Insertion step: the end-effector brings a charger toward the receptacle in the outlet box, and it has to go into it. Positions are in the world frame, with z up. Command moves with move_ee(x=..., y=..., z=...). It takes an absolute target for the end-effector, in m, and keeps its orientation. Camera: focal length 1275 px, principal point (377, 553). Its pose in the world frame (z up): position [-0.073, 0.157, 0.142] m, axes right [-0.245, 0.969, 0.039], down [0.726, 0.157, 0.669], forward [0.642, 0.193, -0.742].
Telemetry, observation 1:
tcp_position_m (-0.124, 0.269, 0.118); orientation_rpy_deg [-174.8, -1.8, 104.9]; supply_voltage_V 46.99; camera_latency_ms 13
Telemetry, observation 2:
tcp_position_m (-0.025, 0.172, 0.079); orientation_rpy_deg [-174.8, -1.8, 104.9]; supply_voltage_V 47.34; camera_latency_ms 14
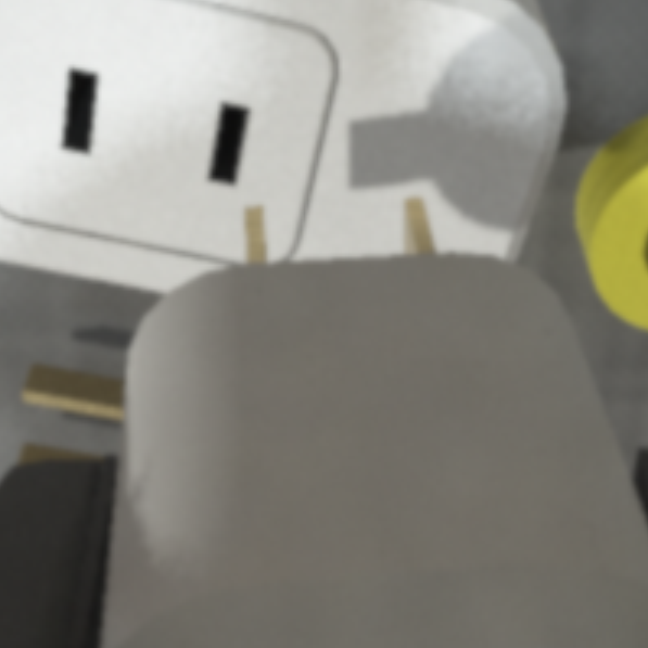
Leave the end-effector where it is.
move_ee(x=-0.025, y=0.172, z=0.079)

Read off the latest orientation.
[-174.8, -1.8, 104.9]

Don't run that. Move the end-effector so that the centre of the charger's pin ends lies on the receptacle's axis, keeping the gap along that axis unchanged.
move_ee(x=-0.025, y=0.156, z=0.079)

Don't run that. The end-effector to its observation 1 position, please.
move_ee(x=-0.124, y=0.269, z=0.118)
